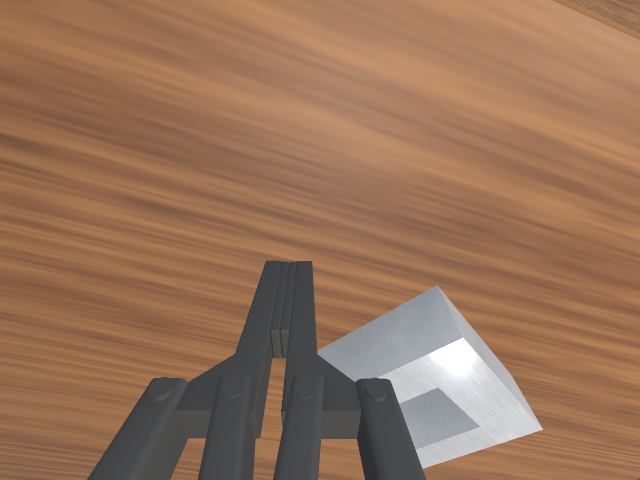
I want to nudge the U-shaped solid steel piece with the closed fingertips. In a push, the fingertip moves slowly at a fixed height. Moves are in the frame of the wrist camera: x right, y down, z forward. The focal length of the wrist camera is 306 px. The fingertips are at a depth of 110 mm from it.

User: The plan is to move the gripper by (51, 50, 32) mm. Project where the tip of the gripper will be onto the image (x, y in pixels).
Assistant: (405, 373)

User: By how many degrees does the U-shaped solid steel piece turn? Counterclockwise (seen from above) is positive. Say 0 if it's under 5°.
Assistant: 0

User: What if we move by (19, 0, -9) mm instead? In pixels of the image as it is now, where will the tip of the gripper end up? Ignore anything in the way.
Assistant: (344, 276)

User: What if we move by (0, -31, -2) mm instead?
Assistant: (289, 188)

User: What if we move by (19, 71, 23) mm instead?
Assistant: (337, 431)
